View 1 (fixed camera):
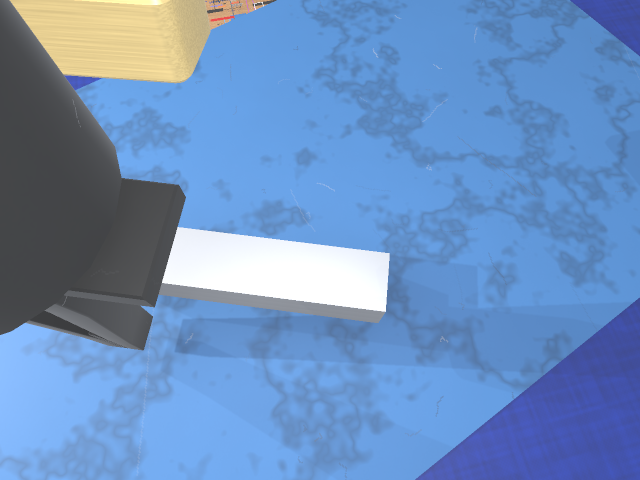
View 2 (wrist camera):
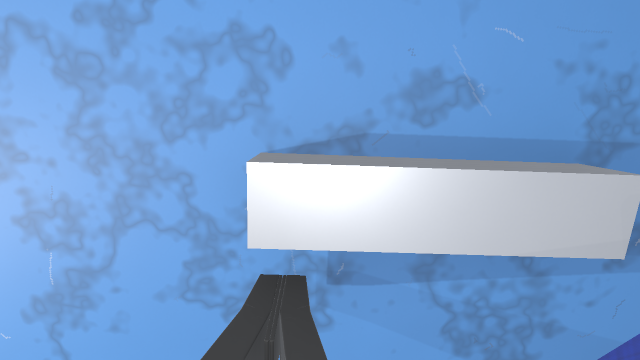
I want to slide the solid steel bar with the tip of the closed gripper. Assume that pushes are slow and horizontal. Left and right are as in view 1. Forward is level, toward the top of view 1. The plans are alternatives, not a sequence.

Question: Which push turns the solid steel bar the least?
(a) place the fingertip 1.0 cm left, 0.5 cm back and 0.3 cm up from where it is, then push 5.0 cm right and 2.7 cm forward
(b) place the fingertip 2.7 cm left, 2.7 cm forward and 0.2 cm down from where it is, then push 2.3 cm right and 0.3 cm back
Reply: (b)

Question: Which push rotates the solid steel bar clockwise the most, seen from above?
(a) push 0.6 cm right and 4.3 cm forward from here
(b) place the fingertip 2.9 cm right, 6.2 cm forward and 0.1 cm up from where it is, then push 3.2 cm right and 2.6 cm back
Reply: (a)

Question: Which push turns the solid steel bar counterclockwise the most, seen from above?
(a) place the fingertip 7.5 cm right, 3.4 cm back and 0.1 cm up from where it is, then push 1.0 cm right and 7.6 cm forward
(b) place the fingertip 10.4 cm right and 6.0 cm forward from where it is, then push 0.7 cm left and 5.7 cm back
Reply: (a)

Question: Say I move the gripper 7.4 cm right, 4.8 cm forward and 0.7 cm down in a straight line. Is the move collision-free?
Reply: No

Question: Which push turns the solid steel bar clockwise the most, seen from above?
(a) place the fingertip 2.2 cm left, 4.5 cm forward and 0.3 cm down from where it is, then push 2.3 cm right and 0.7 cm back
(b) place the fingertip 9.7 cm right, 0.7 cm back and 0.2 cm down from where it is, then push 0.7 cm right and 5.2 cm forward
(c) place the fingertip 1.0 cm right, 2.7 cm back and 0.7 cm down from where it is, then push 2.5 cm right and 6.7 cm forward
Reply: (c)

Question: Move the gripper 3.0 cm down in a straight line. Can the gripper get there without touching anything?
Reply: No.

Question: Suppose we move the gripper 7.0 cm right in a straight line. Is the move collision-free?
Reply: Yes

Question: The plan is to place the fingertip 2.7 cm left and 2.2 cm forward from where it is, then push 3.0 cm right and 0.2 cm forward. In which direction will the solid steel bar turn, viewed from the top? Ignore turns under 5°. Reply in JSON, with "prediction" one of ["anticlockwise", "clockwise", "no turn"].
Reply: {"prediction": "no turn"}

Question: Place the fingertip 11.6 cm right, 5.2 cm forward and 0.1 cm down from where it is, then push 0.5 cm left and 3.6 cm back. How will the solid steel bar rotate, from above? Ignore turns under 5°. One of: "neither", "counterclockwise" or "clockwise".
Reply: clockwise

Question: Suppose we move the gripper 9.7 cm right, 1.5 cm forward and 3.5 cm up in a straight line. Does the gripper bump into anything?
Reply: No.

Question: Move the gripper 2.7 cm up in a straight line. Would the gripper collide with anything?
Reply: No
